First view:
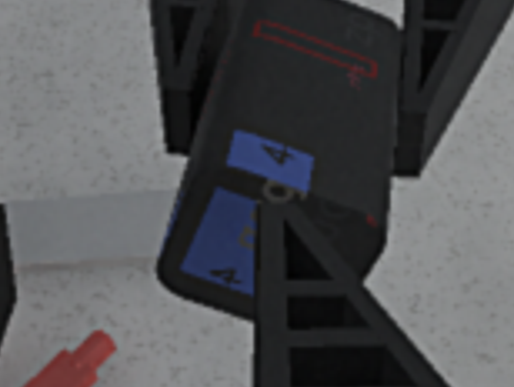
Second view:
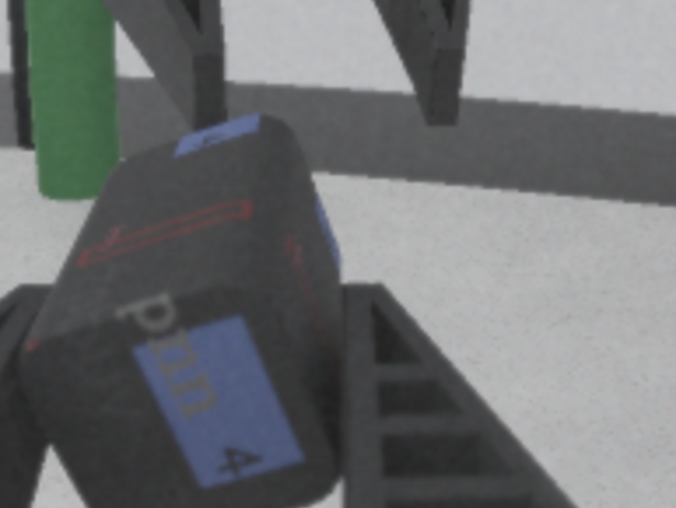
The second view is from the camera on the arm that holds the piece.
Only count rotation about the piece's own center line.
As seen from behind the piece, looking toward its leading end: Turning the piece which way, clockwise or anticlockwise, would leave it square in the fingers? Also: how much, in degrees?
19 degrees clockwise

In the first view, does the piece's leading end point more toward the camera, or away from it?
toward

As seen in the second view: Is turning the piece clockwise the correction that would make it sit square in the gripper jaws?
yes

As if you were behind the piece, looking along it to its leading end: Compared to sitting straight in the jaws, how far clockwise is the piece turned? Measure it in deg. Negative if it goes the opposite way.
-19

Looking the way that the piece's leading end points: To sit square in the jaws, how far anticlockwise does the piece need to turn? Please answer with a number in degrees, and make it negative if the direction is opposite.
-19
